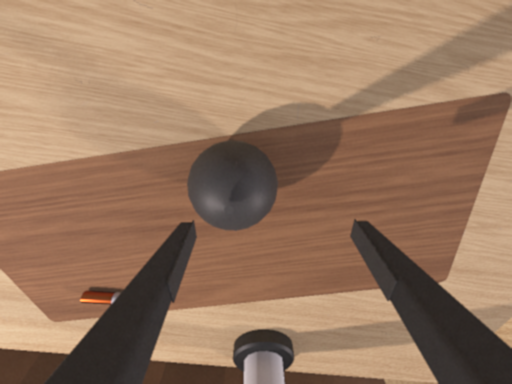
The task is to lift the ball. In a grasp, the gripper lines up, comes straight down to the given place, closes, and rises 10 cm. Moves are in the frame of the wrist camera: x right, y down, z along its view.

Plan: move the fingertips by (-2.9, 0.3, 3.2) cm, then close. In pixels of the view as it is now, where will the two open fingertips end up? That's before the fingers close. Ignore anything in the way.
(167, 225) and (291, 224)

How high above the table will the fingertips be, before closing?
6.1 cm

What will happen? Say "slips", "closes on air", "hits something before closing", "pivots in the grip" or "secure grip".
slips
